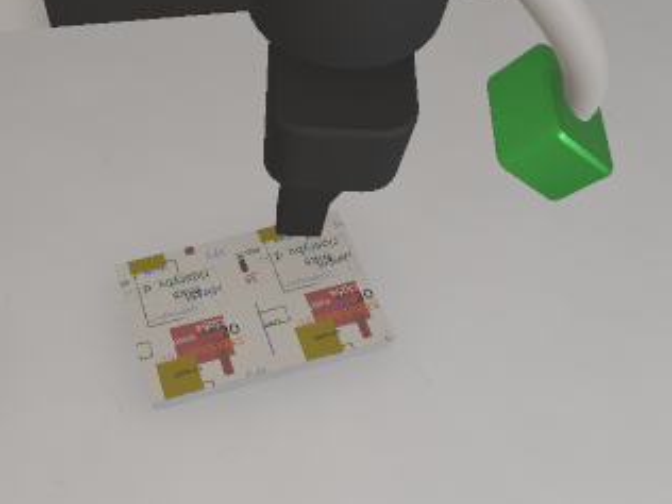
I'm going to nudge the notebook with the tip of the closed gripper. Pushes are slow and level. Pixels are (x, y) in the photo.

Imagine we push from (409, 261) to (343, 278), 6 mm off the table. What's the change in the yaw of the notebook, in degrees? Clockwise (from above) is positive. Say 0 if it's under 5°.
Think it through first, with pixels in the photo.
In the photo, it goes mostly left.
The center of mass is at (250, 305).
The push's line passes through the center of mass.
Pushing left, through the center of mass, slides it with almost no turn.
Answer: 0
